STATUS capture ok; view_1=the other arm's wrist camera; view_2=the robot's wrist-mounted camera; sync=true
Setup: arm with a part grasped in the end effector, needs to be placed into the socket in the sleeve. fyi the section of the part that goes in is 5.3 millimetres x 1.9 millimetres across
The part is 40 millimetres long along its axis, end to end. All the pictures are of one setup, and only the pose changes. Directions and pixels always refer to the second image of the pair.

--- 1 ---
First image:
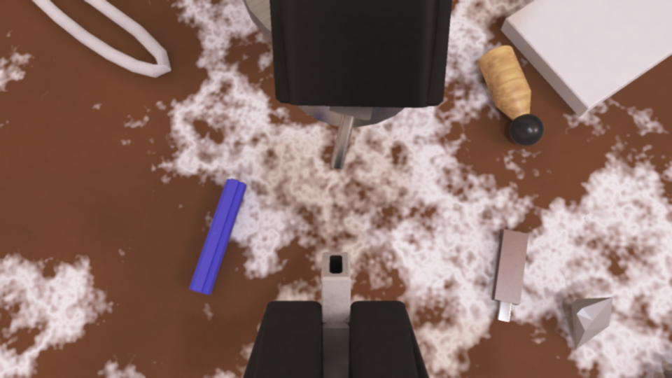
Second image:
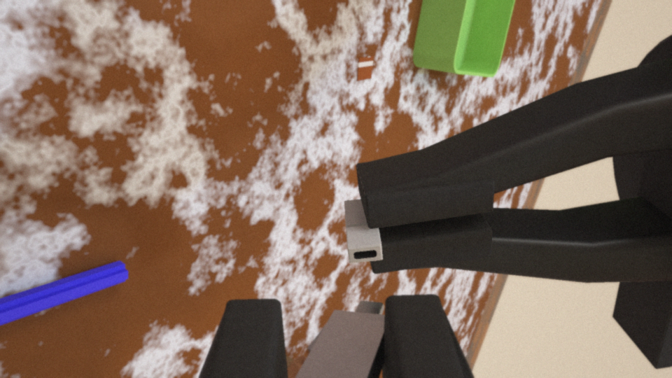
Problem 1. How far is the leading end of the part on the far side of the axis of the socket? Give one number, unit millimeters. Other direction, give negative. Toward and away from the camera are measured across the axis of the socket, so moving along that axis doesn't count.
-0.1
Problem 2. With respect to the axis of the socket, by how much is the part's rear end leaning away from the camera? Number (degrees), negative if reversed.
-14
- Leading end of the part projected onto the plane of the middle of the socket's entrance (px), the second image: [365, 254]
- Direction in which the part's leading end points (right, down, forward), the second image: [0.29, -0.28, 0.91]

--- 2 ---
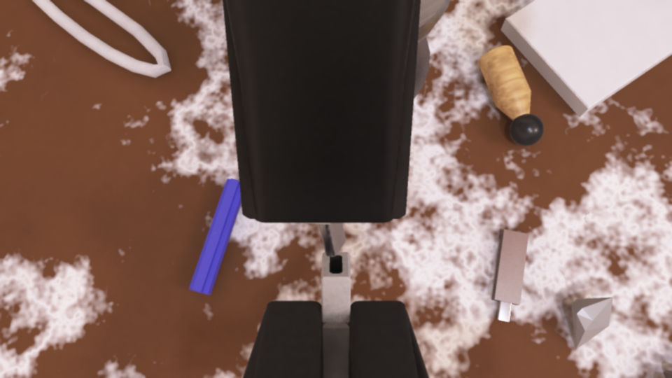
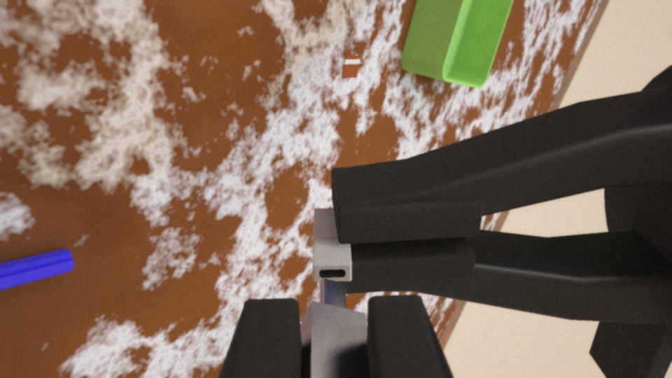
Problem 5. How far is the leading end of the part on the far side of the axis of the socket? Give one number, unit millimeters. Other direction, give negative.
0.0
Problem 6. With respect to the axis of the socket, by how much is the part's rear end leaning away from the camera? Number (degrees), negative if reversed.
10
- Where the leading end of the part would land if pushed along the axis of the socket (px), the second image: [332, 273]
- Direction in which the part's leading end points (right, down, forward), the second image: [-0.03, -0.64, 0.77]

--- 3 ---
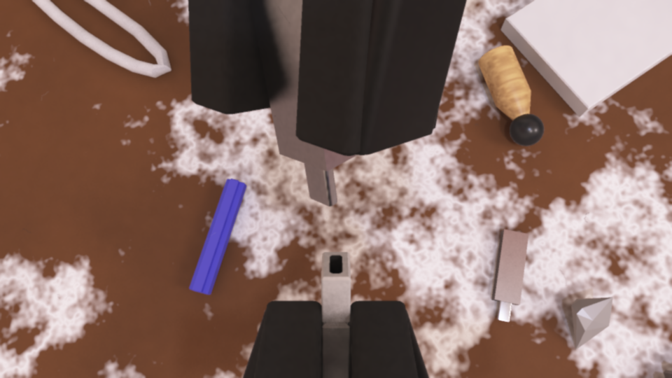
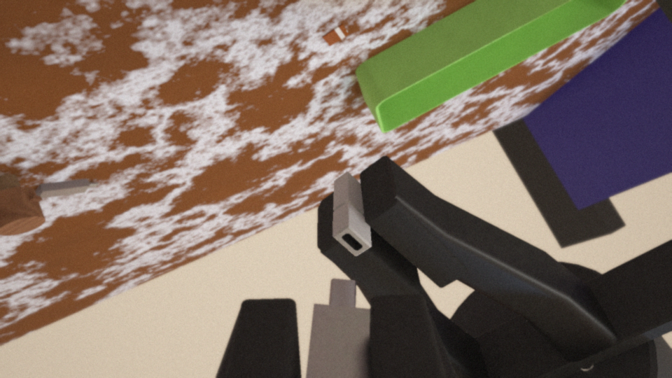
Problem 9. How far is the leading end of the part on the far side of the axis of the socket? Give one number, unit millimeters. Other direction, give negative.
0.7
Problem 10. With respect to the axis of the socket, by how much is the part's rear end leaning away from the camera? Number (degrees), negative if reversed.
7
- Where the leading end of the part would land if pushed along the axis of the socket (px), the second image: [343, 244]
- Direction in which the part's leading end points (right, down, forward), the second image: [0.06, -0.66, 0.75]

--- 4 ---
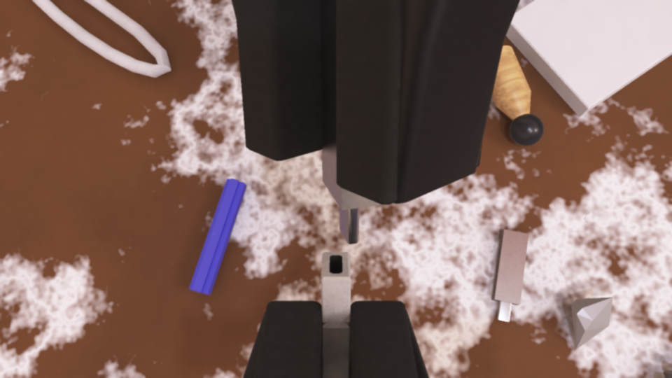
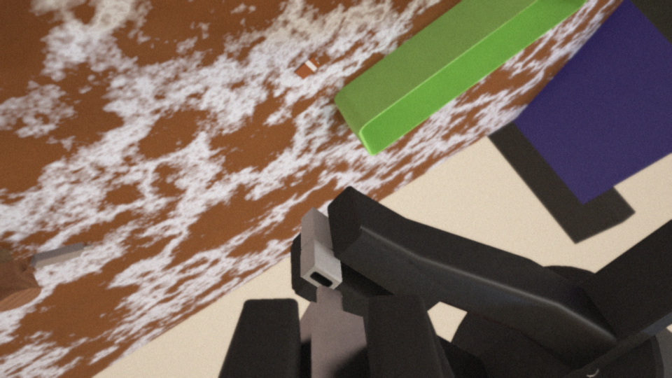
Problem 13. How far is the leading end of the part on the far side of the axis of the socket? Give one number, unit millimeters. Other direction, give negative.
-1.6
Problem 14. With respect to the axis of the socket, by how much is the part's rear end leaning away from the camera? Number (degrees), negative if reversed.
0
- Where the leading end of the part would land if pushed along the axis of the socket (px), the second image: [327, 273]
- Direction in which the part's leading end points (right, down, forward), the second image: [-0.05, -0.51, 0.86]
